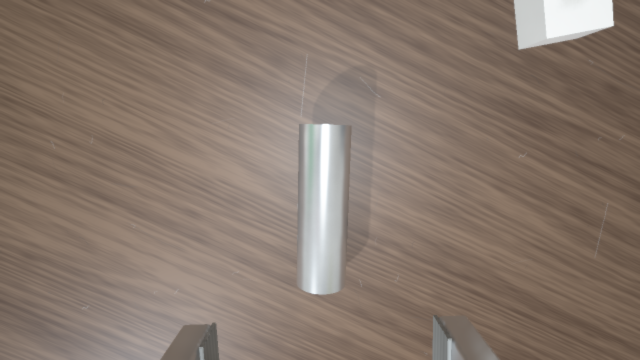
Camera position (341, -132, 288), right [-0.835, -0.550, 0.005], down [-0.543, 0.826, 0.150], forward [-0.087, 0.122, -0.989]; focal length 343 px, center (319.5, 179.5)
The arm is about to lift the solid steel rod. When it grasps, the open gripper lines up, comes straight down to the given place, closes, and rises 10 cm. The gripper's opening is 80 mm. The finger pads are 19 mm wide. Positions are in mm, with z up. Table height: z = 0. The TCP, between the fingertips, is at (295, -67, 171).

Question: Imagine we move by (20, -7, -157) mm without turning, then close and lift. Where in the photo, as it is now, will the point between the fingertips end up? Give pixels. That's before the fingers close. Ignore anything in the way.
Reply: (305, 204)

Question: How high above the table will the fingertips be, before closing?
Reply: 14 mm

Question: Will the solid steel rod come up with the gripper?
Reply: Yes.
